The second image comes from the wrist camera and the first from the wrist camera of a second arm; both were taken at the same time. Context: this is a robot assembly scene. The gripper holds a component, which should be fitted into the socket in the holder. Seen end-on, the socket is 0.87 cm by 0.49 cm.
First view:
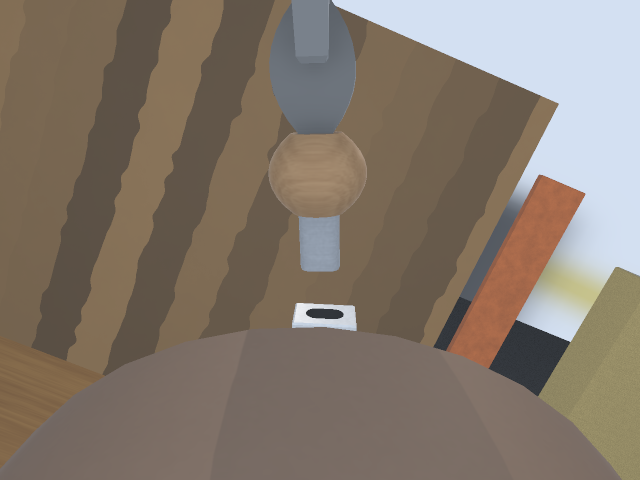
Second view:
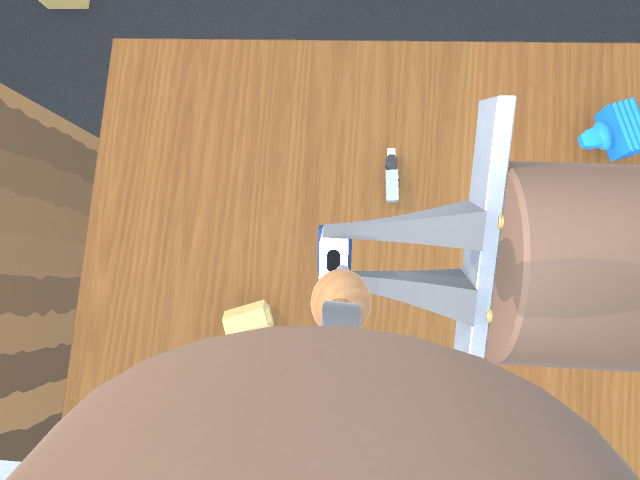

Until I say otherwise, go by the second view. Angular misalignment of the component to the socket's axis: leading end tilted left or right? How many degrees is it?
0°
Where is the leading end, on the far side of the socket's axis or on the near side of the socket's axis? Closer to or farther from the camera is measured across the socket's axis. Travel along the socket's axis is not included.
Far side
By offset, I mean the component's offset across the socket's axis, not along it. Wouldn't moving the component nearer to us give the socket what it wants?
Yes
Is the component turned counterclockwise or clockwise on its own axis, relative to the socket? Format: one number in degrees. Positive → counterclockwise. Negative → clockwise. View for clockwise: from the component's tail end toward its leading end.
-3
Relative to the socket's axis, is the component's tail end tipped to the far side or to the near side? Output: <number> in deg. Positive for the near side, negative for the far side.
-4
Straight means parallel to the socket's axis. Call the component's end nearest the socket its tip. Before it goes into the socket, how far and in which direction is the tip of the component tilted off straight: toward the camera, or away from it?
4° toward the camera
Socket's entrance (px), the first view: [324, 313]
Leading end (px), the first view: [320, 267]
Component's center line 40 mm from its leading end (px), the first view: [314, 68]
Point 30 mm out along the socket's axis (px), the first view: [331, 184]
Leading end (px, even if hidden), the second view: [342, 276]
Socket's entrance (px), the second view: [333, 261]
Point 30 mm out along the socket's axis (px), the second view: [330, 289]
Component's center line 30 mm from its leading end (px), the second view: [340, 318]
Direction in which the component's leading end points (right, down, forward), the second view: [0.07, -0.30, 0.95]
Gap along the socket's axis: 13 mm
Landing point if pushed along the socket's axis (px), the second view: [342, 265]
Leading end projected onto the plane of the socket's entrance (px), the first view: [318, 320]
